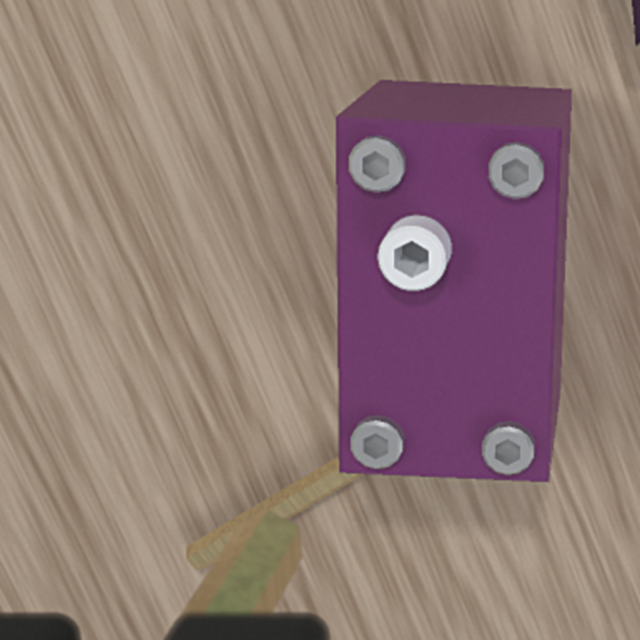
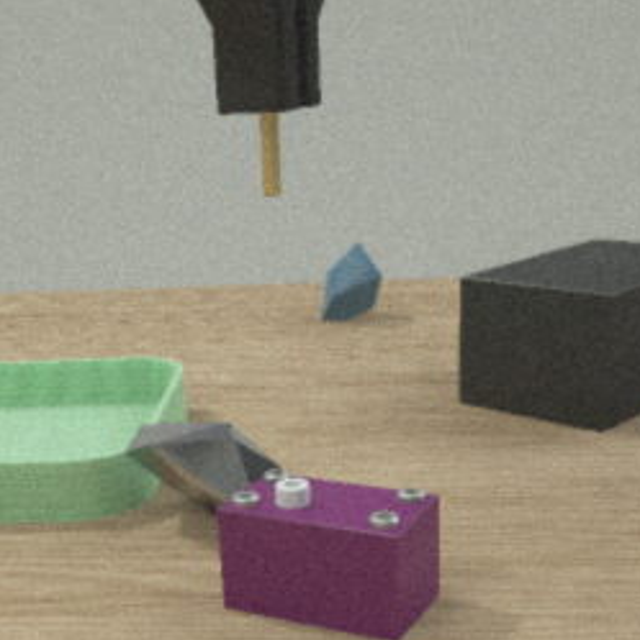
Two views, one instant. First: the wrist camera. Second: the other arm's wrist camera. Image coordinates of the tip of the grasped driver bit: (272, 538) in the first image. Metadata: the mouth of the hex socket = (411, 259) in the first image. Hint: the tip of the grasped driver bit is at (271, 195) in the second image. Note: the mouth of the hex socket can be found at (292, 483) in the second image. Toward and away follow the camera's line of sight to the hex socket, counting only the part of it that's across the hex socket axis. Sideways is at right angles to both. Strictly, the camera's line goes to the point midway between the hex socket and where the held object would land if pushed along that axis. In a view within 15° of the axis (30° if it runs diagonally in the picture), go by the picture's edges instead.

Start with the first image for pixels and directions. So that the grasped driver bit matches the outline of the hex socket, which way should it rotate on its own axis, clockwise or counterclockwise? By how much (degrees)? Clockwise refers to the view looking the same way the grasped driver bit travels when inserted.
clockwise, 3 degrees

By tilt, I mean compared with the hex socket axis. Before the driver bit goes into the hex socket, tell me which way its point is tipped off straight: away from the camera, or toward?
Toward

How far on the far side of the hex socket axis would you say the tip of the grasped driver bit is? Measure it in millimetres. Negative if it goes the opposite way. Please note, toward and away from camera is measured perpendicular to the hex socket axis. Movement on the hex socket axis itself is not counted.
-4.5

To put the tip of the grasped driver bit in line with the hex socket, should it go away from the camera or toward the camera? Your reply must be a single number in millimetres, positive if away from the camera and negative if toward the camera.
4.5

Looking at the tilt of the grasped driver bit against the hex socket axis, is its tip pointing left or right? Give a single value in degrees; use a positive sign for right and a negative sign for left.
1

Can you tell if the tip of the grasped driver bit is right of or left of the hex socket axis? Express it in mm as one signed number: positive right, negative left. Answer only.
1.1

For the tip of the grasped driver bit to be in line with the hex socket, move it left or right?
left
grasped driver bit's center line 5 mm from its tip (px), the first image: (245, 583)
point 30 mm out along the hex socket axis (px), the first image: (359, 352)
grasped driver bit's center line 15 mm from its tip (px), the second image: (269, 127)
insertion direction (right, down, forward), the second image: [0.07, 0.92, 0.39]
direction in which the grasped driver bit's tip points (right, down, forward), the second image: [0.06, 0.89, 0.44]
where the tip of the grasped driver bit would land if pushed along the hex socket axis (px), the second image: (285, 478)
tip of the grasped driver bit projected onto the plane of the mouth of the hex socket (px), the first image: (436, 233)

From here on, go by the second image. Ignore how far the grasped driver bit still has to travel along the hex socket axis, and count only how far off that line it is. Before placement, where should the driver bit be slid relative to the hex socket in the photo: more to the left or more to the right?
It should be slid more to the right.

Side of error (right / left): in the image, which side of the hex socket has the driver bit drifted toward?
Left
